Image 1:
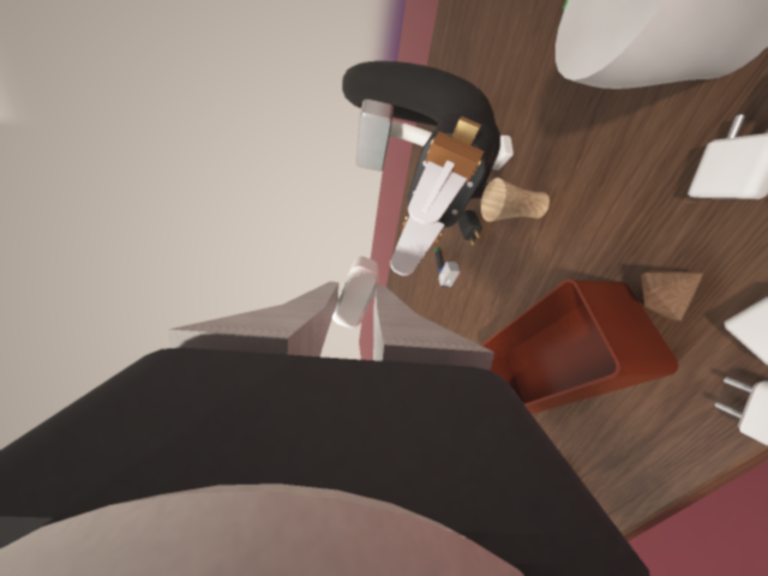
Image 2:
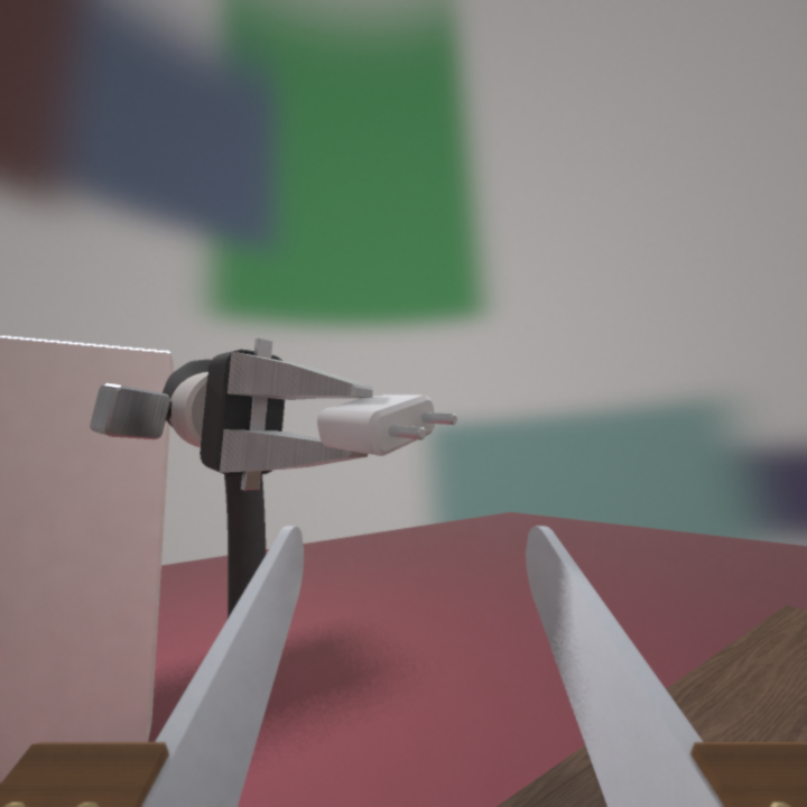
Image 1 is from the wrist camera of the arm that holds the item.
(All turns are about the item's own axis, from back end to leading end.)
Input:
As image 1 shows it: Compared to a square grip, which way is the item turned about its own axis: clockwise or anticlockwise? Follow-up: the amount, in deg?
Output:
18° clockwise
